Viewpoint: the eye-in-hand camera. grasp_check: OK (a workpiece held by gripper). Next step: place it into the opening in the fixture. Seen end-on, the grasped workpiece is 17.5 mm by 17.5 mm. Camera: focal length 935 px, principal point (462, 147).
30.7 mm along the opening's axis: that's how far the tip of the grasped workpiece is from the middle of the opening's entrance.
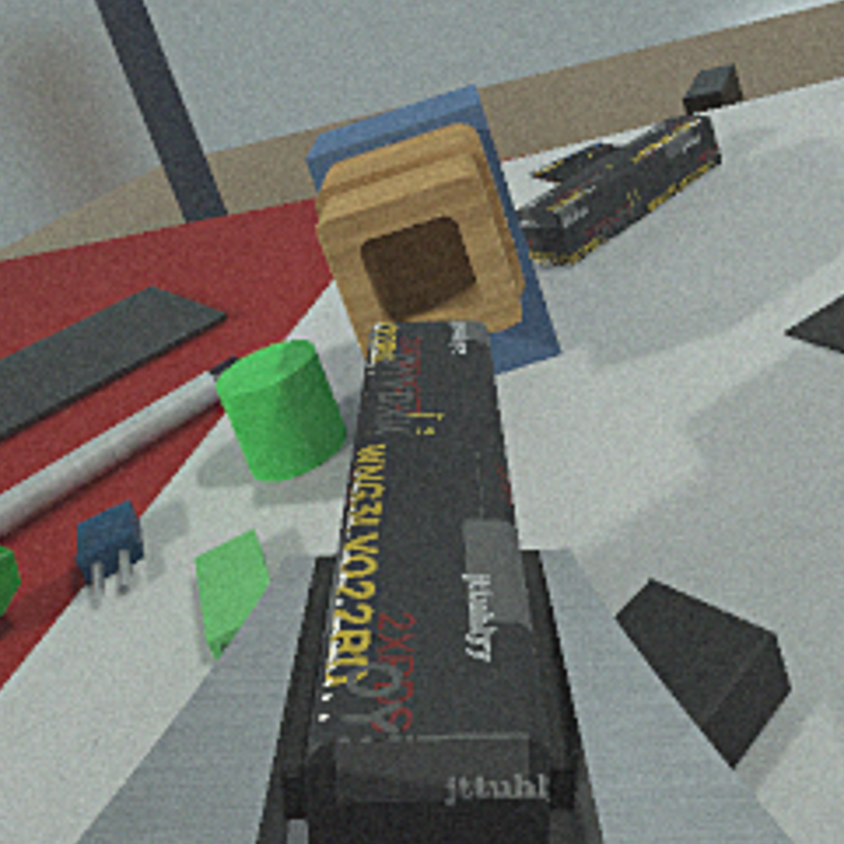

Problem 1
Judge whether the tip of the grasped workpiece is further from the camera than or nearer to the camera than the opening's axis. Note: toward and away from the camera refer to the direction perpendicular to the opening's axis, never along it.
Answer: Further
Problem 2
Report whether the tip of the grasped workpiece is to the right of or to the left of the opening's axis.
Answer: Right
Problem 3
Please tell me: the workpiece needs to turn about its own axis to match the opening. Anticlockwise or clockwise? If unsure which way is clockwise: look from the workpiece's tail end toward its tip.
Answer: Anticlockwise
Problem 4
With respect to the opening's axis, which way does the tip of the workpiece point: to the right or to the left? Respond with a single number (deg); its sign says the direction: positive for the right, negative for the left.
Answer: 0
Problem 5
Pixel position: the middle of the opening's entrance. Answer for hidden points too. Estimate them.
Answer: (421, 274)
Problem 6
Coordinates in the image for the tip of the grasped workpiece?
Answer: (429, 375)
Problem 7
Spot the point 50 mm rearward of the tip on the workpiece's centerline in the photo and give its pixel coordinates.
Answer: (429, 611)
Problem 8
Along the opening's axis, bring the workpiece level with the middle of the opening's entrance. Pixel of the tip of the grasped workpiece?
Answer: (429, 298)
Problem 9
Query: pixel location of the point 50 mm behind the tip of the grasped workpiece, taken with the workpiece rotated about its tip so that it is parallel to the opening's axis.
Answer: (430, 610)
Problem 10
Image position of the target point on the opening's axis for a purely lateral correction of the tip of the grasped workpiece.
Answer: (419, 347)
